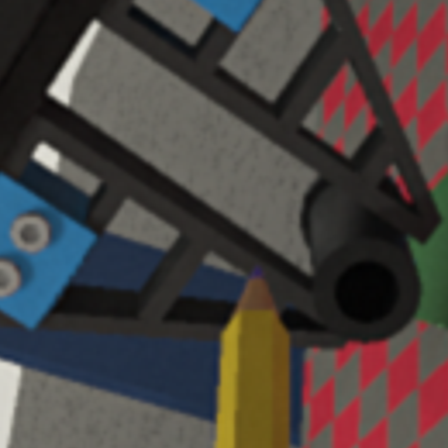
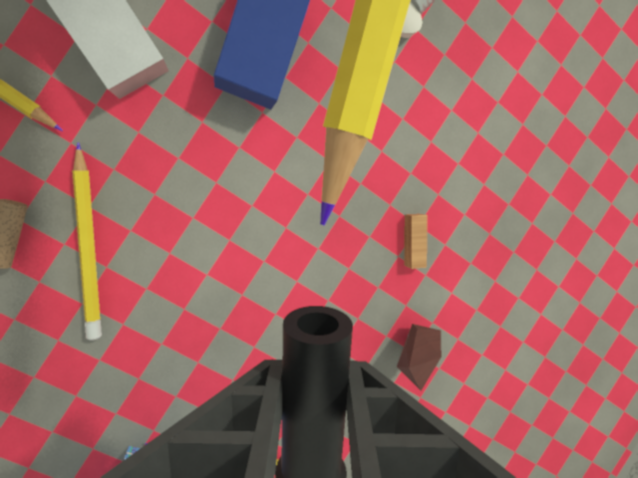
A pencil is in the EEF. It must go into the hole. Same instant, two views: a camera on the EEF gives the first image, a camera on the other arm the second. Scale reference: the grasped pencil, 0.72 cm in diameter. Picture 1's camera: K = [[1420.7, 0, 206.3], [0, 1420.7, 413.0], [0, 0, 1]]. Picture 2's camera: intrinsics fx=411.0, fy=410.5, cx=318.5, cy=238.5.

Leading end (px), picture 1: (257, 270)
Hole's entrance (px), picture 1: (366, 292)
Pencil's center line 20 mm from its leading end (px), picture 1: (254, 367)
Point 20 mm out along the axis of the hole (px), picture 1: (374, 336)
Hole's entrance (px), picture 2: (317, 323)
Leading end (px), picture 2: (322, 224)
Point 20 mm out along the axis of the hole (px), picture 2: (322, 236)
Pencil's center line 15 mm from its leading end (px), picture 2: (349, 124)
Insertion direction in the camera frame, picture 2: [-0.04, 0.93, 0.36]
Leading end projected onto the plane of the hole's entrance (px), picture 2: (315, 380)
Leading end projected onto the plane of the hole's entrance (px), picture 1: (262, 215)
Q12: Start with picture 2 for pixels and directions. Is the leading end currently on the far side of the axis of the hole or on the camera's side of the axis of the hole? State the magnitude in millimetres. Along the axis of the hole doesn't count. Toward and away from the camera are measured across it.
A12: Camera's side, 18.1 mm
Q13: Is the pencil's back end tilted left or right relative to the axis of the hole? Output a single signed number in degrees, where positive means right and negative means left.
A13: +12
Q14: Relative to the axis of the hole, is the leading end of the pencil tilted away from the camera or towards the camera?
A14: Towards
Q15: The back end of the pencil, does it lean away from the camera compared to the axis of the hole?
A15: Yes
